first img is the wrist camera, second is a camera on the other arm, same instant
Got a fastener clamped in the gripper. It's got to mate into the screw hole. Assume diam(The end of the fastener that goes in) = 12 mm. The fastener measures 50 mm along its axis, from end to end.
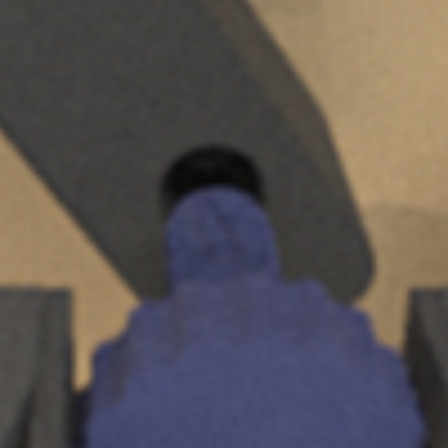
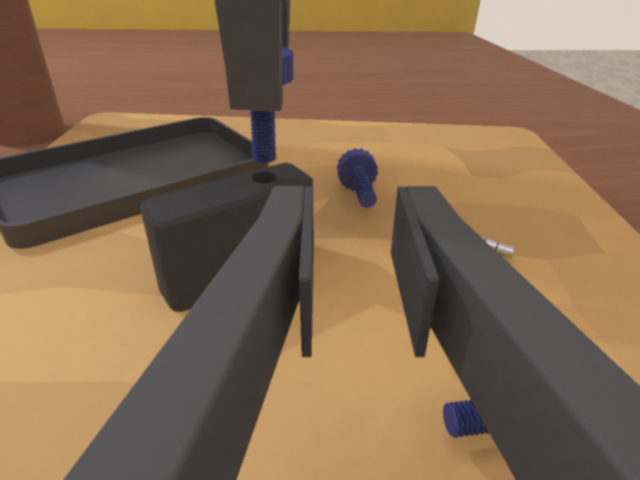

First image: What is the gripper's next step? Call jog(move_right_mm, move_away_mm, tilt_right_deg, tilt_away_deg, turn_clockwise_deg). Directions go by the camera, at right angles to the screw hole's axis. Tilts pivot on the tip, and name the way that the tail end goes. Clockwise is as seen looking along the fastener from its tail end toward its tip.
jog(0.0, -0.5, 0, 0, 0)
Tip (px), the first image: (217, 239)
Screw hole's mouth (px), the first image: (212, 198)
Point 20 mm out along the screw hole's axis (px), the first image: (222, 274)
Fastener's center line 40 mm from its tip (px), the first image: (242, 435)
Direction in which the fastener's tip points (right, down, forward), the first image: [0.00, -0.54, 0.84]
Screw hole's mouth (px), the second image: (264, 177)
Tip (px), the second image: (264, 158)
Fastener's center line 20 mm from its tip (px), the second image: (262, 118)
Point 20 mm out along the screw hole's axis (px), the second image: (262, 139)
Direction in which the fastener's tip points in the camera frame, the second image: [-0.03, 0.82, 0.57]
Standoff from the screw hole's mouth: 10.2 mm
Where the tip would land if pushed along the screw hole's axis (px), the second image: (265, 177)
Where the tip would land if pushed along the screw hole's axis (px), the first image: (212, 202)
